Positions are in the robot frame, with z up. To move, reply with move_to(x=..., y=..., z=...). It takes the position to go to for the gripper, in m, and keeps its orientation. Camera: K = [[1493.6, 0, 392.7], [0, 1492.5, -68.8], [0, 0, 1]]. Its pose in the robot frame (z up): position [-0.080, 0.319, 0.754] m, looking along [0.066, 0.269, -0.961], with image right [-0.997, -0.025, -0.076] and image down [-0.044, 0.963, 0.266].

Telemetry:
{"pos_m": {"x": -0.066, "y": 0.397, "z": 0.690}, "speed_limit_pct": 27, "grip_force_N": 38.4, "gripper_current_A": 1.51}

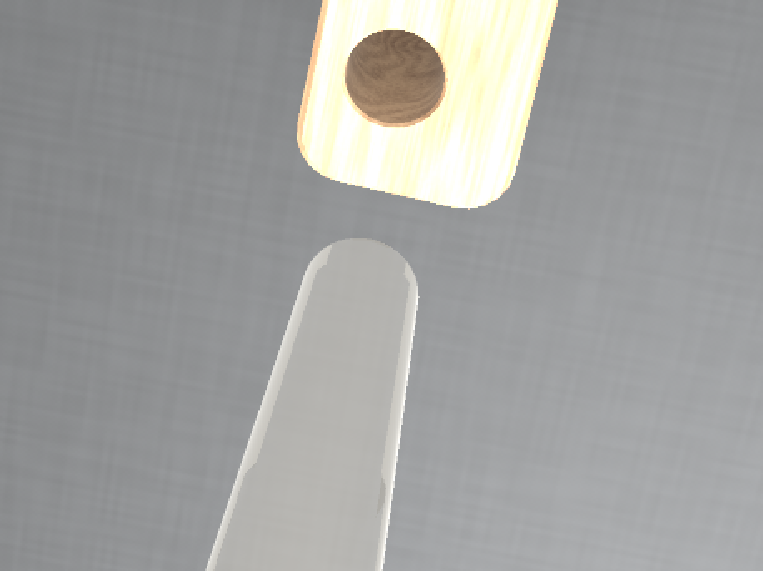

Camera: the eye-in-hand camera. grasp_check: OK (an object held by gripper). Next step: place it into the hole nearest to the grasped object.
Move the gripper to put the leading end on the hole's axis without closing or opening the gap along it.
move_to(x=-0.065, y=0.397, z=0.690)

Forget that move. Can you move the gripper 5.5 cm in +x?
move_to(x=-0.011, y=0.397, z=0.690)
